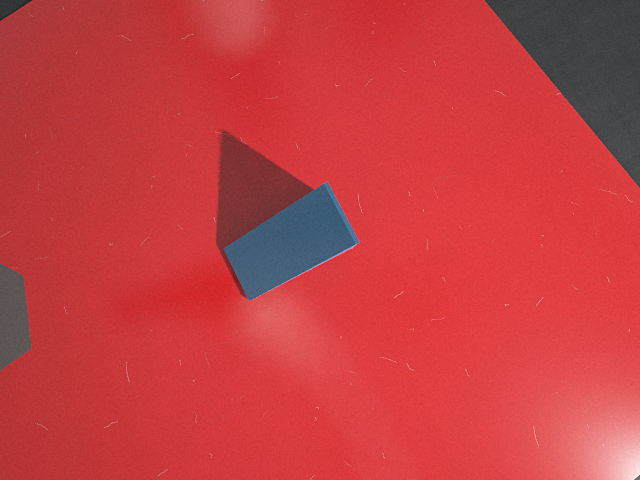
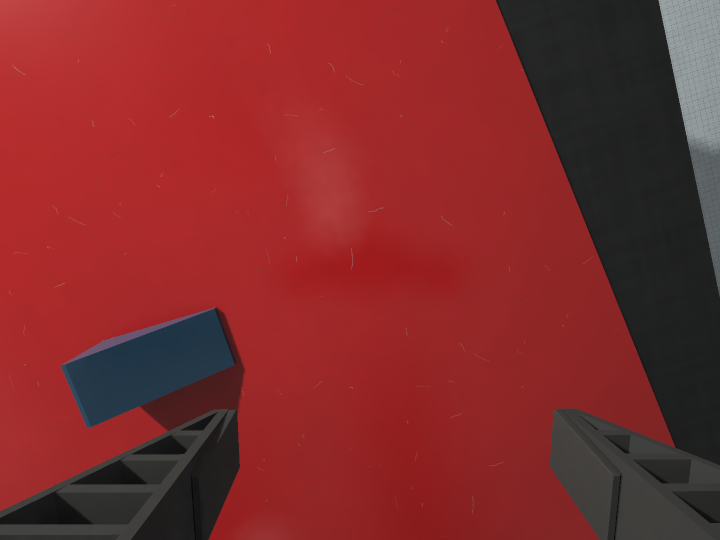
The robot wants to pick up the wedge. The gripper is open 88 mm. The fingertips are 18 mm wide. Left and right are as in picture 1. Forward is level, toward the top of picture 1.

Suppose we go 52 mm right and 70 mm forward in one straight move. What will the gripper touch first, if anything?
Nothing
